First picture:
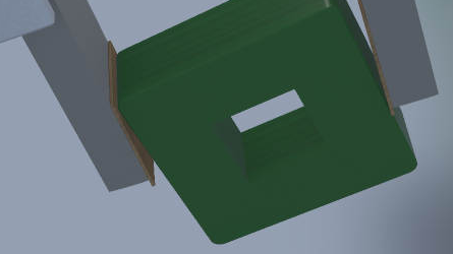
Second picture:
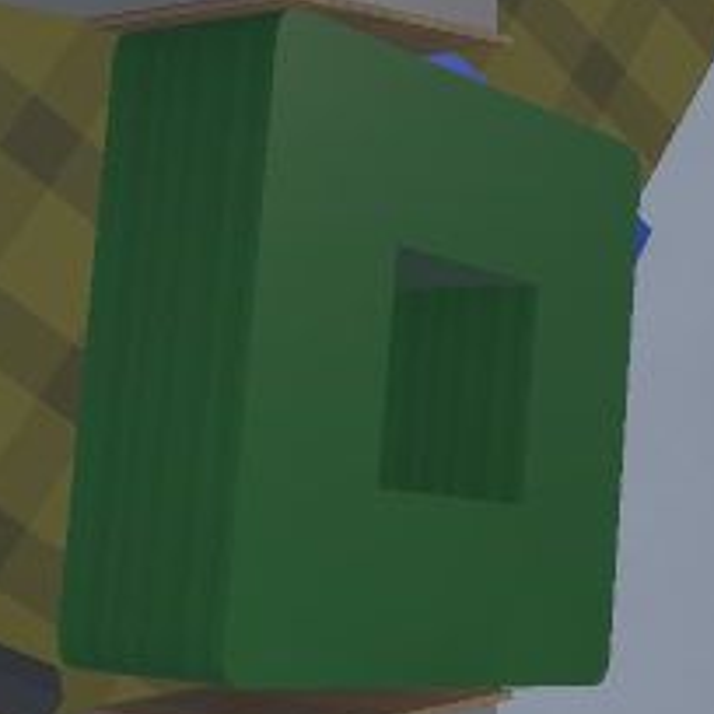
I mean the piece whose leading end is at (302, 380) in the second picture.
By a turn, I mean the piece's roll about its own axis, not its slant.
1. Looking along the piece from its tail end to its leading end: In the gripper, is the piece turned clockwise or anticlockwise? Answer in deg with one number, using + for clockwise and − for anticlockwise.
7.5
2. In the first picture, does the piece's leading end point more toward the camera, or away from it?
toward
